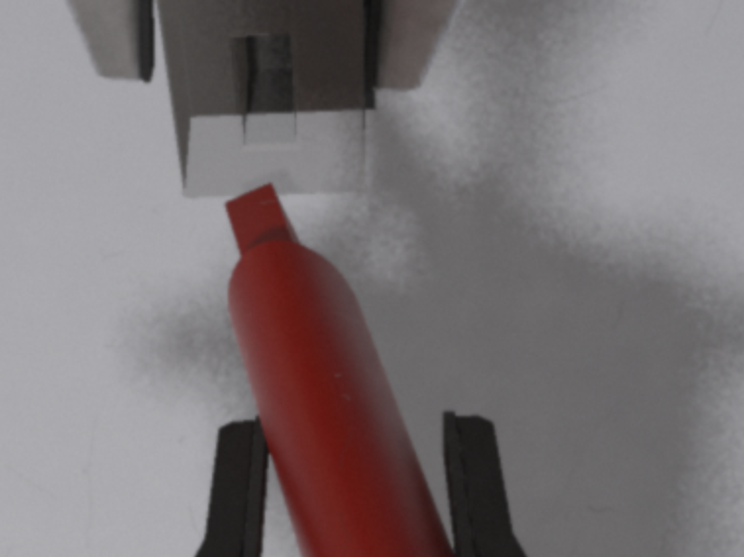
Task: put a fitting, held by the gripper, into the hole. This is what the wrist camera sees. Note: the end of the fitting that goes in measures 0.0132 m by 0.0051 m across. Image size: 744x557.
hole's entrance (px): [266, 94]
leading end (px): [268, 233]
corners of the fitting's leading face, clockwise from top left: [225, 201], [270, 182], [309, 262], [267, 281]
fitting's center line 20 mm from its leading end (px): [317, 378]
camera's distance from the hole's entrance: 14.5 cm
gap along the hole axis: 8.1 mm
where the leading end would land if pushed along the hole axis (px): [270, 178]
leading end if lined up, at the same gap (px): [264, 149]
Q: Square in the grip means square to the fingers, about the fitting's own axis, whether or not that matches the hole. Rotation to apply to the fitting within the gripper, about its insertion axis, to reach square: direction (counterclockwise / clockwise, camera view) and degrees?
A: clockwise, 16°
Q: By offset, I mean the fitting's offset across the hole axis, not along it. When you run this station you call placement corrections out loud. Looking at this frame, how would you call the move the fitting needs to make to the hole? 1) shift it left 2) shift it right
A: 1
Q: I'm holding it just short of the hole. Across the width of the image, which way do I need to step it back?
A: To the left.
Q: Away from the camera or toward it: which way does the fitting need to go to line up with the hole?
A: toward
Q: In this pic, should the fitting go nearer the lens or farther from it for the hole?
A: Nearer
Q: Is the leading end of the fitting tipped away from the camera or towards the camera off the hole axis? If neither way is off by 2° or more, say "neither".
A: neither
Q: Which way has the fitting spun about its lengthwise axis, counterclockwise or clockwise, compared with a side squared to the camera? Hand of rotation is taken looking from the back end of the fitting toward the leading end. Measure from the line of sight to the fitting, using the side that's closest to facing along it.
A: counterclockwise
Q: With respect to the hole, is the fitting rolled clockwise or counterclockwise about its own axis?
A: counterclockwise
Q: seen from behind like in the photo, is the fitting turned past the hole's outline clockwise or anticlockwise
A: anticlockwise
